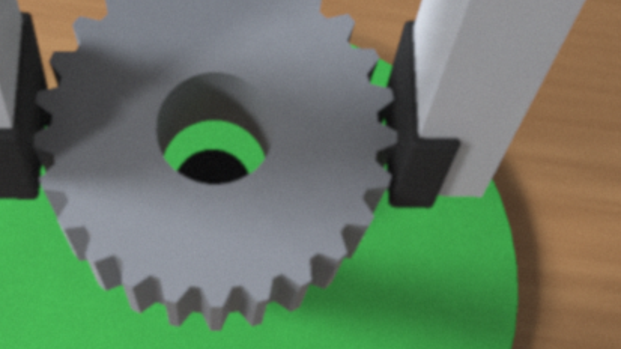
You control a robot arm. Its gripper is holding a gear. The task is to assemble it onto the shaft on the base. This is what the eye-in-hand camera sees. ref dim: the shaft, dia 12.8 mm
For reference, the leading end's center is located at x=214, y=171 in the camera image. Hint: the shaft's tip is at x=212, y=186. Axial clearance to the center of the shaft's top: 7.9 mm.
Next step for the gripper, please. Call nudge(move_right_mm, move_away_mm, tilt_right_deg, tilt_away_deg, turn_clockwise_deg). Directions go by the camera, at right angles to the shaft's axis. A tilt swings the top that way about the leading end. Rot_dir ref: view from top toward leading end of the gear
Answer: nudge(-0.2, 0.0, 0, 0, 0)
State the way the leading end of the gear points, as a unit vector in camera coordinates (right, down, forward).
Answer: [0.00, 0.16, 0.99]
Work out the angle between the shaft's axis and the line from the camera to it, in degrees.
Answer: 18°
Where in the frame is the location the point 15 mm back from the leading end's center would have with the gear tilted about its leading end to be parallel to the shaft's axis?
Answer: x=215, y=137
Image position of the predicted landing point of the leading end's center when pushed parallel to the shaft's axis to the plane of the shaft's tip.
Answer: x=213, y=186
